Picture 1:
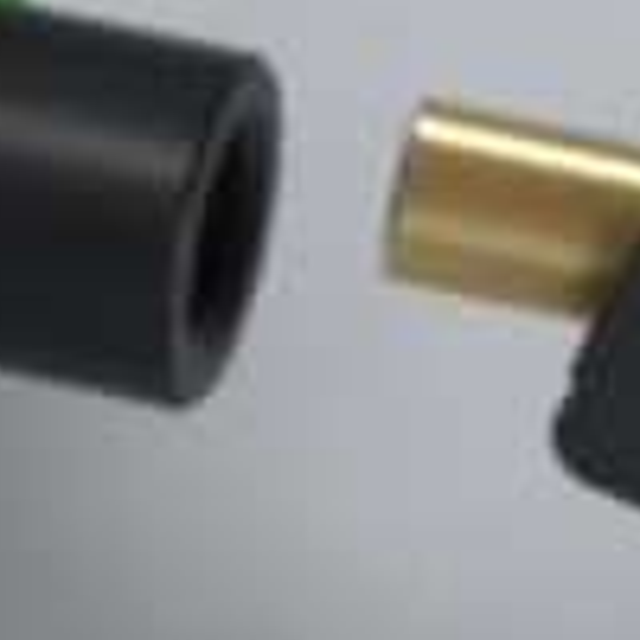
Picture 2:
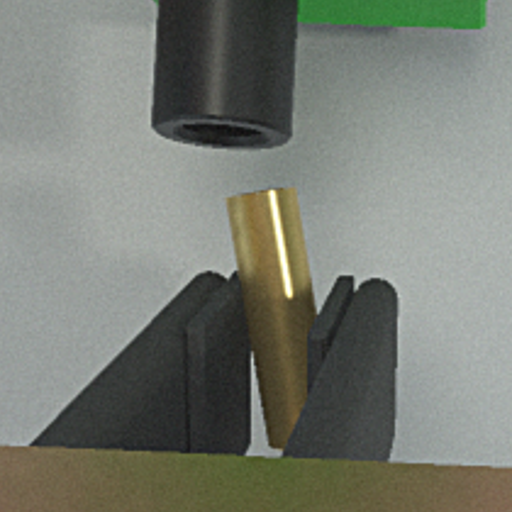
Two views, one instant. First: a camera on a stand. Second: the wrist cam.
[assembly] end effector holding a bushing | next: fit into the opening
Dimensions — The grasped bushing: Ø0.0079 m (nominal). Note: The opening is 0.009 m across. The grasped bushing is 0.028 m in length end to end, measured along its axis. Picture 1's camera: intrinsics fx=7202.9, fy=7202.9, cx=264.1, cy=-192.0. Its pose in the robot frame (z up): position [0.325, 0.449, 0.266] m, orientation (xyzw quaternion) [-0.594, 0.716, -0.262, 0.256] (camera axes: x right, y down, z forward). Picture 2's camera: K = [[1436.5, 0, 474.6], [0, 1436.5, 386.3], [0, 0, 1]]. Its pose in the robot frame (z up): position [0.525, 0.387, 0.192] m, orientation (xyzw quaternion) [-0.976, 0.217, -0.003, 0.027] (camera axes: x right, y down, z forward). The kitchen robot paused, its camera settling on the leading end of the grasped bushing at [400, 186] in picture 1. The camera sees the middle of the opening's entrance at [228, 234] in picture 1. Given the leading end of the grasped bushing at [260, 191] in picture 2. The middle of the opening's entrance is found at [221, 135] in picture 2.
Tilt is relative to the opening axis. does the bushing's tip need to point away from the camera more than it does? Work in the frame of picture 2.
yes

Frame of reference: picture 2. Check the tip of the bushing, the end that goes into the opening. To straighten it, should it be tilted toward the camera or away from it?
Away from it

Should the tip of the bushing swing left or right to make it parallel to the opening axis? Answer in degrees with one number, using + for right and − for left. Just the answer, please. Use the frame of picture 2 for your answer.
13

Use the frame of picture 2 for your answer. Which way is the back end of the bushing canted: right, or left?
It's canted right.

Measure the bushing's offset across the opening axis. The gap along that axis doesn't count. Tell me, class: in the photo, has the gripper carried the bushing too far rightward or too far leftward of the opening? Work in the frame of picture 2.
It has carried it too far rightward.

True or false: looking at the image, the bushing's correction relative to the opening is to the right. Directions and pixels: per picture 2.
False
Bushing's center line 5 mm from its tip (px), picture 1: [517, 212]
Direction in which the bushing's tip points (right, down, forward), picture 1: [-0.97, -0.22, -0.05]
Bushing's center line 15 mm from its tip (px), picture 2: [283, 326]
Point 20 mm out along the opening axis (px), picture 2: [212, 317]
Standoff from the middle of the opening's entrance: 6.0 mm
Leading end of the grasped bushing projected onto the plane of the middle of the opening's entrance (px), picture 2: [263, 137]
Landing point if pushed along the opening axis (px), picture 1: [263, 156]

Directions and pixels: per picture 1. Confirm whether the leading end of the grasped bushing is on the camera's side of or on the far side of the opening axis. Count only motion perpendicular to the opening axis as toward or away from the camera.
Far side

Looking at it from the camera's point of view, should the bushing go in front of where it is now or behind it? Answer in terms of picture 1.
front
